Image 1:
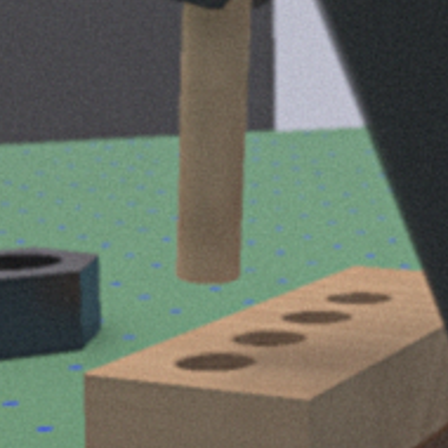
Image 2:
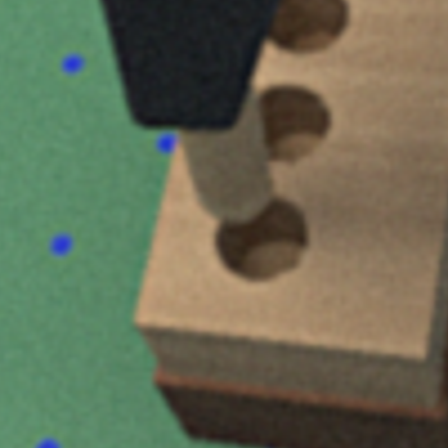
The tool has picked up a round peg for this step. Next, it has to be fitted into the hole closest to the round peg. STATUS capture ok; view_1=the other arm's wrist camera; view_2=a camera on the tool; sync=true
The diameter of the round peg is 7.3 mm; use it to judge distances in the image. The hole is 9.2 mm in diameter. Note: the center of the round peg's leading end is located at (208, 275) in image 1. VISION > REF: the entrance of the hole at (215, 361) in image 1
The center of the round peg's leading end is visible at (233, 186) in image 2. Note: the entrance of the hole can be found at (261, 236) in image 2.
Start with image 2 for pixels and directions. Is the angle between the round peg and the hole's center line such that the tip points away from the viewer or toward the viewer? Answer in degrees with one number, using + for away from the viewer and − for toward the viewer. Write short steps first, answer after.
If it were straight, the round peg would be seen about 29° from end-on
It's seen about 23° from end-on
Its rear end leans 29 - 23 = 6° toward the viewer, so its tip points away from the viewer
Answer: 6
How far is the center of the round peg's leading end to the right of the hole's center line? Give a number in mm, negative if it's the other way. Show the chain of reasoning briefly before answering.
Tip at (233, 186), hole at (261, 236)
Gap along the axis ≈ 10.1 mm
Pushed straight in, it lands at (252, 233)
Its miss has a component of 7.1 px to the left
Scale that way ≈ 10.17 px/mm
Offset = 7.1 / 10.17 = 0.7 mm
Answer: -0.7
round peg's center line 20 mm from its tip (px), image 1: (213, 105)
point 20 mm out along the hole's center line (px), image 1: (212, 191)
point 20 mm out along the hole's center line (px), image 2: (223, 138)
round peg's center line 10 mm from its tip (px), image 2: (222, 142)
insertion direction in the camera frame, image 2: [0.21, 0.50, 0.84]
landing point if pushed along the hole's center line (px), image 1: (209, 359)
